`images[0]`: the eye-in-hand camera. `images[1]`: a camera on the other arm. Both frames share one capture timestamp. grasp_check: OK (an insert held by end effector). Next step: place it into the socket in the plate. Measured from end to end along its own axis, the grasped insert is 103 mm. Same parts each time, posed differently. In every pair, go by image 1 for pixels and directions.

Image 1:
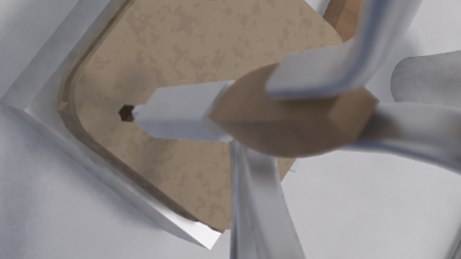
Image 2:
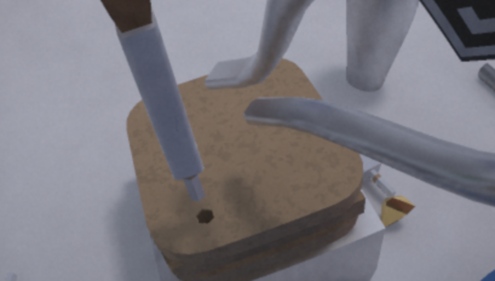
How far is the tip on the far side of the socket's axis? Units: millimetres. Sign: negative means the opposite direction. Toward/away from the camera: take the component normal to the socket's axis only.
0.0
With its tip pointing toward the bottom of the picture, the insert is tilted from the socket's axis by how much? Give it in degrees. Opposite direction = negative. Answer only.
0.0
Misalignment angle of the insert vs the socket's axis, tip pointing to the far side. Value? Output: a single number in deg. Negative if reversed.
0.0
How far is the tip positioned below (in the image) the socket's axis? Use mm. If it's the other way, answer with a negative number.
0.0
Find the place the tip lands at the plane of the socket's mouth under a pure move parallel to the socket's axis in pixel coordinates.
[127, 113]

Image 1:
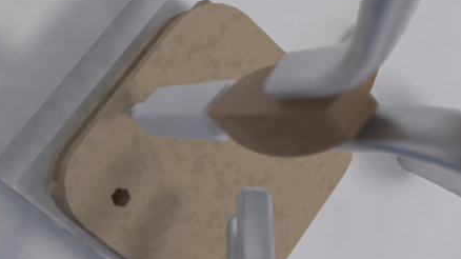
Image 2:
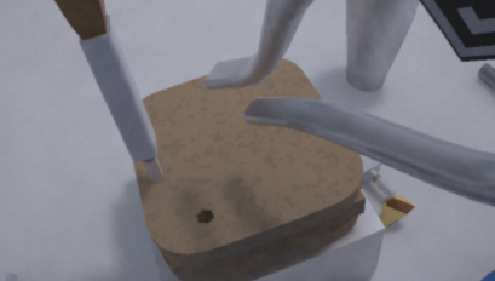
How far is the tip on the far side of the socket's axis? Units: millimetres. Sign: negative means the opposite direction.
1.3
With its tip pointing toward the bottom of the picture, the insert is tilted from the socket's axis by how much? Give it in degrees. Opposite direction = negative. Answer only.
-0.1
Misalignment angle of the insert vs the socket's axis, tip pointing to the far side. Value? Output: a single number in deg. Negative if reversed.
-0.2
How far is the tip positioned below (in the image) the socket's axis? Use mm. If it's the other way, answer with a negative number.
-23.1
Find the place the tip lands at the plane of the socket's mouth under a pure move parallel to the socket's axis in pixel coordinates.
[138, 112]

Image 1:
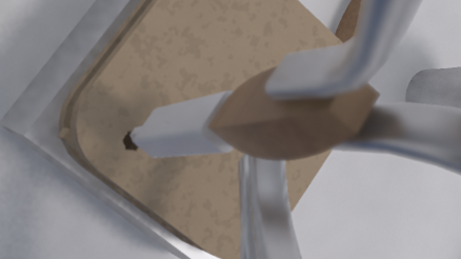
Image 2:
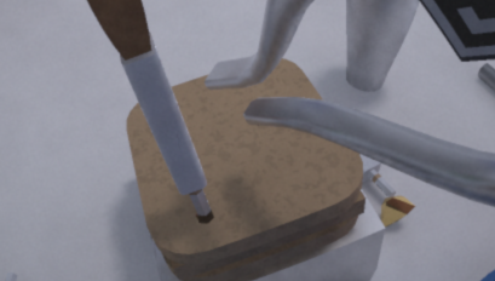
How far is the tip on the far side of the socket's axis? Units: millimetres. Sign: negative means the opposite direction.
1.2
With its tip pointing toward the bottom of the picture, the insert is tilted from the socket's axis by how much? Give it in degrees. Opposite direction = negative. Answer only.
4.9
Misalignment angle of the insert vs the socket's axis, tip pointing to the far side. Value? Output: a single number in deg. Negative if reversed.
-0.4
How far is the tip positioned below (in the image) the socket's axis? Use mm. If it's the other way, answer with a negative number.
-1.6
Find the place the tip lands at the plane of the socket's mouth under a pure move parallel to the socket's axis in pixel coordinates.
[137, 135]

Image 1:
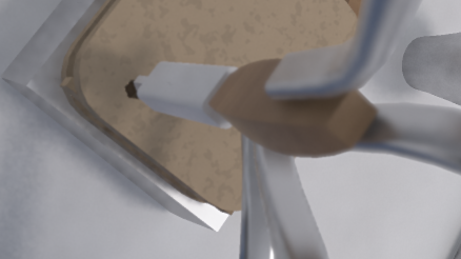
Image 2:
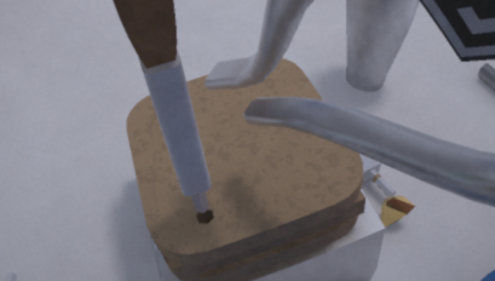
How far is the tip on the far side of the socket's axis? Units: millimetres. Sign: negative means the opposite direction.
1.4
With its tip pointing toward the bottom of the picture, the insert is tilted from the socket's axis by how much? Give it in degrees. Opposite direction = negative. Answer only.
-3.8
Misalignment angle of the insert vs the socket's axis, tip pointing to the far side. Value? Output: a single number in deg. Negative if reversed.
0.5
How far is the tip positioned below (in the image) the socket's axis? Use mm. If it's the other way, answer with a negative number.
-1.6
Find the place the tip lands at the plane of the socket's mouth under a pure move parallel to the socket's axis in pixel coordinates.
[139, 83]
